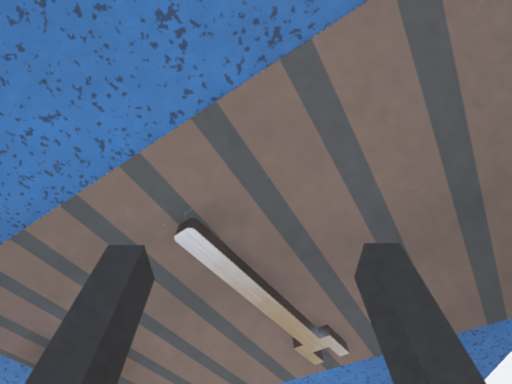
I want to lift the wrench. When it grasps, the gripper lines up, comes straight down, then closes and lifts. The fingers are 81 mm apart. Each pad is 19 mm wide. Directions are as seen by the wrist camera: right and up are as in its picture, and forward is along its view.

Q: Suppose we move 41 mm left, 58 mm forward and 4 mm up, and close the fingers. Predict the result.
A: It swings in the fingers, since they grip too far from its center of mass.

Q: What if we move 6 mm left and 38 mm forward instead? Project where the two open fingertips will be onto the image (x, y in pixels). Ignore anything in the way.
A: (166, 242) and (319, 241)

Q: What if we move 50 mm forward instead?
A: (183, 238) and (325, 237)

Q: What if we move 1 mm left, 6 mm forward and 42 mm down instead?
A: (152, 360) and (349, 358)

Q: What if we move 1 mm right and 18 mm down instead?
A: (154, 306) and (361, 304)

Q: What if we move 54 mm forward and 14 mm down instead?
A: (185, 261) and (324, 260)

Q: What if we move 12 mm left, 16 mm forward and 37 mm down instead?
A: (137, 334) and (317, 332)

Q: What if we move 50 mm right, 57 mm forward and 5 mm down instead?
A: (270, 245) and (406, 244)
